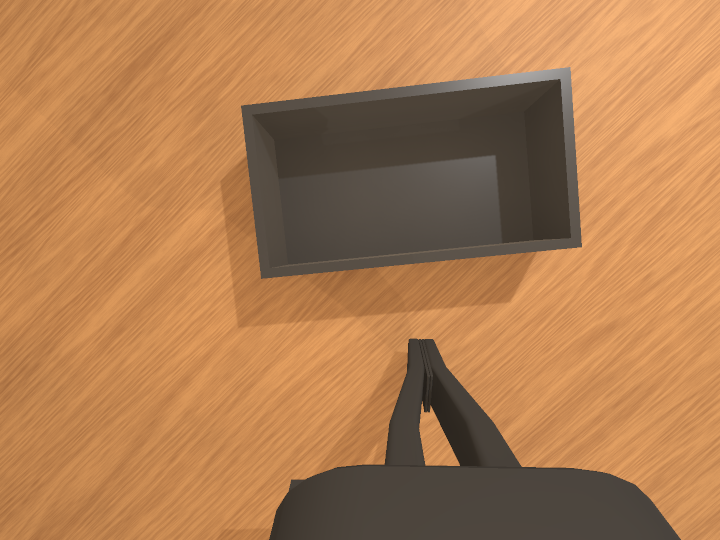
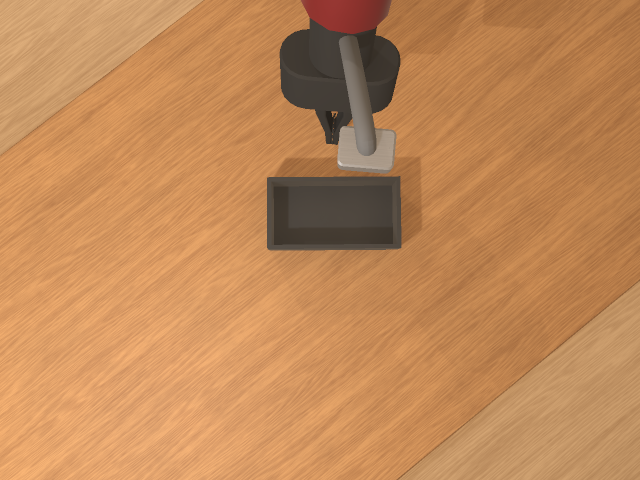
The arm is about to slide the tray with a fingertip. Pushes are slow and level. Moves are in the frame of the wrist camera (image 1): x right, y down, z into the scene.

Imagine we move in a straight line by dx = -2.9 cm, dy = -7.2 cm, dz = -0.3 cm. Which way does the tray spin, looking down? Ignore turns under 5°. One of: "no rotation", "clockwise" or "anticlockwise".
clockwise
